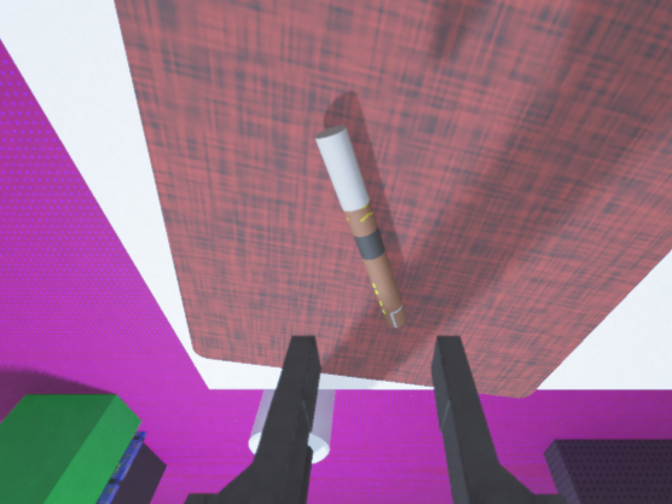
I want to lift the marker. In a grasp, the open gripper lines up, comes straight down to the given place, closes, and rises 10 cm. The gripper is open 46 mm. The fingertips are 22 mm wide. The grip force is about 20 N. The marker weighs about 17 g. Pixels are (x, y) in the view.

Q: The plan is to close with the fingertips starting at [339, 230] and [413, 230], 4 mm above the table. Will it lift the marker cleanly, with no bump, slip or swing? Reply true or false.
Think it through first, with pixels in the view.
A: Way in: clear.
The fingers overlap it by 12 mm from their tips.
Width at the pads: 20 mm
Once gripped, the pads press on it head-on.
Weight: about 17 g
Center of mass: [370, 245], 9 mm horizontally from the middle of where it's gripped
The pads can hold that.
Answer: true
